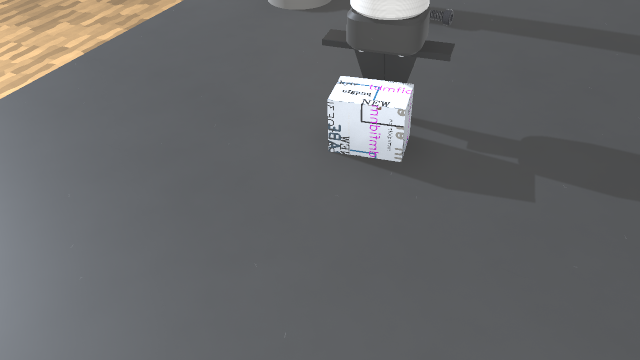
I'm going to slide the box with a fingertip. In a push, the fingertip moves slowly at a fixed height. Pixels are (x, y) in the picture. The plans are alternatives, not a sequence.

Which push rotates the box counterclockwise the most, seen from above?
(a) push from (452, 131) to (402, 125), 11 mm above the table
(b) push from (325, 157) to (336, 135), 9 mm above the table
(a)

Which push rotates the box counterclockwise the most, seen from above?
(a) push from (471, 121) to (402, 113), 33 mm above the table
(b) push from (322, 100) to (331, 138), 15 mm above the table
(b)

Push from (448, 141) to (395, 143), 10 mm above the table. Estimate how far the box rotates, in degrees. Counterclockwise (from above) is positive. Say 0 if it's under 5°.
-12

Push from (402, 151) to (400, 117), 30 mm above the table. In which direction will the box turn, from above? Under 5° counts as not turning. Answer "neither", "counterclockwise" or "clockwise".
counterclockwise

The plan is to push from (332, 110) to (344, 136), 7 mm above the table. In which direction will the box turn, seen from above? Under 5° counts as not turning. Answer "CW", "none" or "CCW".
CCW
